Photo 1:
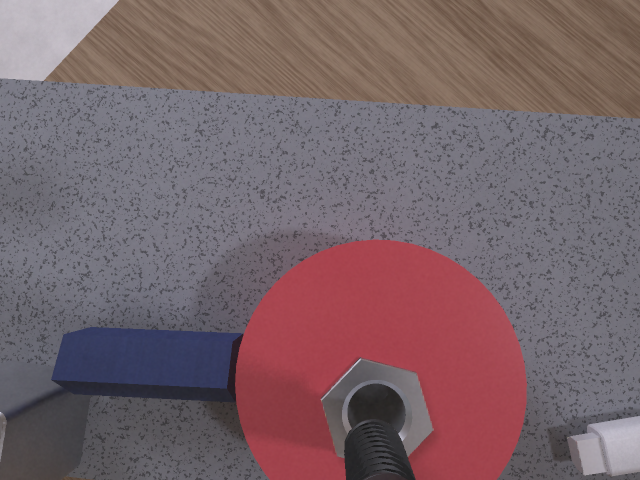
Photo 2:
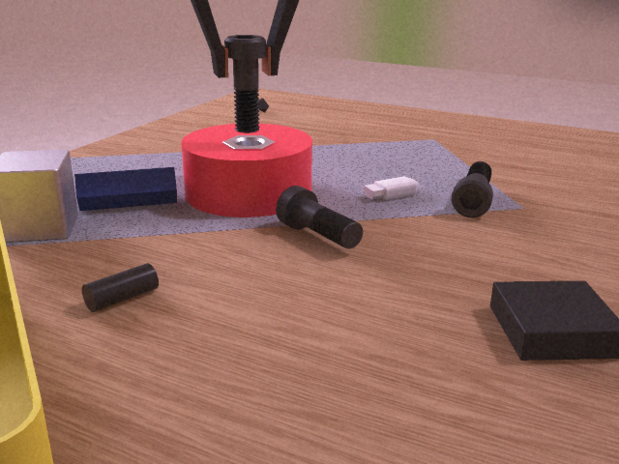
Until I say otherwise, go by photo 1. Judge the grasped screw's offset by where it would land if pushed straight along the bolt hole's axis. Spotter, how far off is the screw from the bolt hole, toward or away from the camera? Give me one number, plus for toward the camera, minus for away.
-5.6 mm
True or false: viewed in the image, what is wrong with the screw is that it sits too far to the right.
False
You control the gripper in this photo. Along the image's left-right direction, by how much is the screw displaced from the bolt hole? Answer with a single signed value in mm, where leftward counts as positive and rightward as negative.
+3.5 mm
